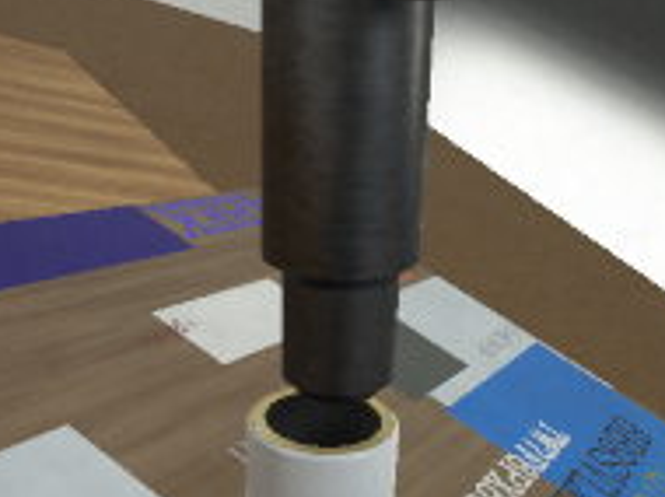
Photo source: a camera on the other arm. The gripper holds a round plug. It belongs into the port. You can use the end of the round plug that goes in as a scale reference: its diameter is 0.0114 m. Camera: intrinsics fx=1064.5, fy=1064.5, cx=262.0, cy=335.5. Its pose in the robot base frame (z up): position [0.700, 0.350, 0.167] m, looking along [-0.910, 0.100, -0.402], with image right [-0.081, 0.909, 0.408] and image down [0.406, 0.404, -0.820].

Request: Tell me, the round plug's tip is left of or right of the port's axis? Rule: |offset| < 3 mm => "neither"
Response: neither
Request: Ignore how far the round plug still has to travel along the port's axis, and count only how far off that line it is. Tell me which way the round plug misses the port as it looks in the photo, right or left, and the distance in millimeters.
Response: Right, 1.3 millimeters
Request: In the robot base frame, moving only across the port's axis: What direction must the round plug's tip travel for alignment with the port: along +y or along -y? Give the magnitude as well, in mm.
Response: -y, 1.2 mm
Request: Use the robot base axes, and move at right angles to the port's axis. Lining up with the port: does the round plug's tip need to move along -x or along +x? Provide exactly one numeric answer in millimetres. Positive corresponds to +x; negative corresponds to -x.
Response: +0.9
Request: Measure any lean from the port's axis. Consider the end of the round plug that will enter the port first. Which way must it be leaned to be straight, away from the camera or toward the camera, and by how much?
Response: Away from the camera, 3°
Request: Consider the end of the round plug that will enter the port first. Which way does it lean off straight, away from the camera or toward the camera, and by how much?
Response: Toward the camera, 3°
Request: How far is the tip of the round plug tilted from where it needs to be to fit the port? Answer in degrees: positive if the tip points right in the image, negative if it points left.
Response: +2°
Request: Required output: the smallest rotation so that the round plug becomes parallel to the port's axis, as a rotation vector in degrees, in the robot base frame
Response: [-2, 3, 1]
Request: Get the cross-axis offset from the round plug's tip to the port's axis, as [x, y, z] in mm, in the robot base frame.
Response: [0.9, -1.2, -0.5]
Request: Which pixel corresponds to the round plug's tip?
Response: [337, 387]
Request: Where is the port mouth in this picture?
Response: [323, 418]
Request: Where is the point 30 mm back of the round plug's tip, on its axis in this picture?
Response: [345, 85]
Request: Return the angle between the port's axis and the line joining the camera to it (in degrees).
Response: 62°
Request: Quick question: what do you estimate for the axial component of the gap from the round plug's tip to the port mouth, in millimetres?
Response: 3.1 mm
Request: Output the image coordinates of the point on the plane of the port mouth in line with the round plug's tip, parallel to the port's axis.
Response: [335, 415]
